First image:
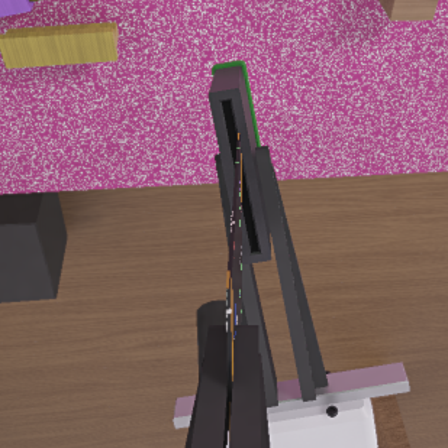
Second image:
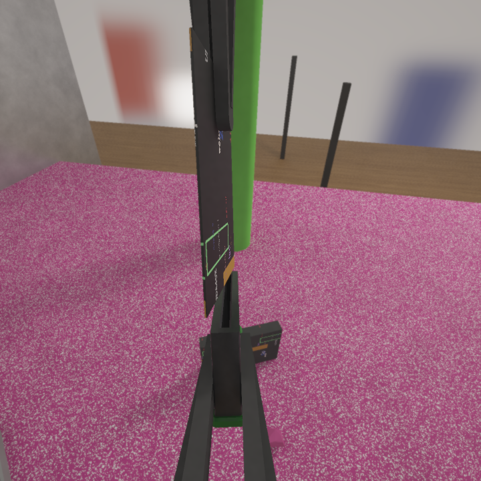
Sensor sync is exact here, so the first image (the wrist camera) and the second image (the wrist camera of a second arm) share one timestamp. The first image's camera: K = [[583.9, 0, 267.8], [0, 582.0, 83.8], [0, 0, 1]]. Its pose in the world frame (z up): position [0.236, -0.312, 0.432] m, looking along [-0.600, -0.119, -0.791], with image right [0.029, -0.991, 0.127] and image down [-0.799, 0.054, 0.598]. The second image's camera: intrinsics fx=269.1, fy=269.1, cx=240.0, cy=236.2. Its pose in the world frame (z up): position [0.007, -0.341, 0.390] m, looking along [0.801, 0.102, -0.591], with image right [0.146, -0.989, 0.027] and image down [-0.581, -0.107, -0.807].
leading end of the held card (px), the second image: (222, 286)
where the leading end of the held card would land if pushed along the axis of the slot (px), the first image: (240, 201)
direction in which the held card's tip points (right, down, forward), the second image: [0.02, 0.98, 0.22]
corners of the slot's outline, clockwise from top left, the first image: (221, 102), (230, 100), (259, 252), (251, 253)
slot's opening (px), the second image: (227, 294)
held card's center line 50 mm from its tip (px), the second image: (218, 168)
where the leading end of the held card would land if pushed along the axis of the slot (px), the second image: (223, 301)
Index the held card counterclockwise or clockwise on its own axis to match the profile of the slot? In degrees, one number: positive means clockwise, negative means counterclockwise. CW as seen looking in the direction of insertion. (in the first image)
-9.8
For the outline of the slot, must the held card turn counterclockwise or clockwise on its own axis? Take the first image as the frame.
counterclockwise
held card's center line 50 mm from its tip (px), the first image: (235, 301)
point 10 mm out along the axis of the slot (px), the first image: (240, 192)
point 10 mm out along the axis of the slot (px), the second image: (226, 274)
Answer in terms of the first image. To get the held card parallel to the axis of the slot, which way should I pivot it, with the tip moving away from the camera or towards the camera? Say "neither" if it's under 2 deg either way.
neither
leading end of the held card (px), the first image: (240, 210)
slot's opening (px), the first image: (240, 179)
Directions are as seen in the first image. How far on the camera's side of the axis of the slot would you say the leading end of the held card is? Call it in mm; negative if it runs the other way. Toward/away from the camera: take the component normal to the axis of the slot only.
-7.8
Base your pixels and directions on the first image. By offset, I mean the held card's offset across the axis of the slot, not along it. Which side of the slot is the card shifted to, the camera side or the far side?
The far side, 7.8 mm.
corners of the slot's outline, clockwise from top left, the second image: (226, 273), (231, 273), (229, 326), (221, 326)
